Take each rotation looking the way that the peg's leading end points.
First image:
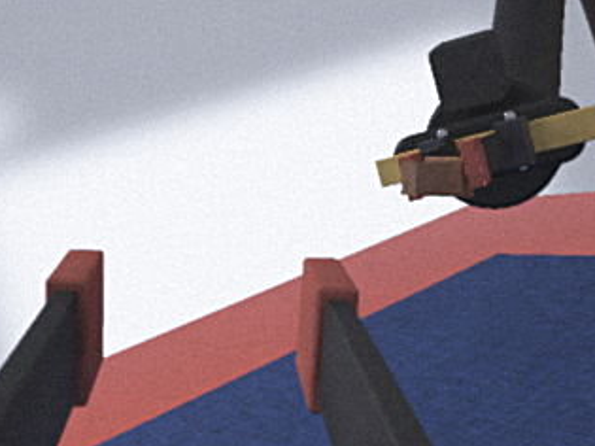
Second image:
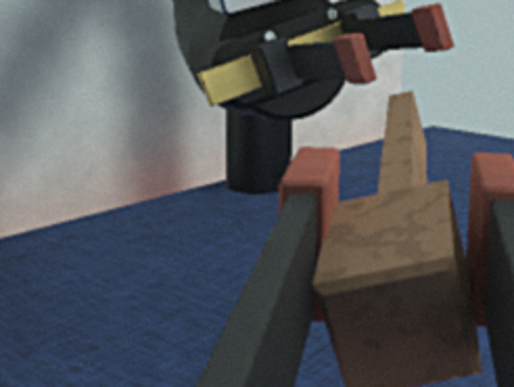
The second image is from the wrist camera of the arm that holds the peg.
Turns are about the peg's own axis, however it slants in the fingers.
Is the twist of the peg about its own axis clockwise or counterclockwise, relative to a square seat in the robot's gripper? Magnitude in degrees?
Counterclockwise, 15.2°

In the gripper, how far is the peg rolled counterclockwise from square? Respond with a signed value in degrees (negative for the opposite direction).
15.2
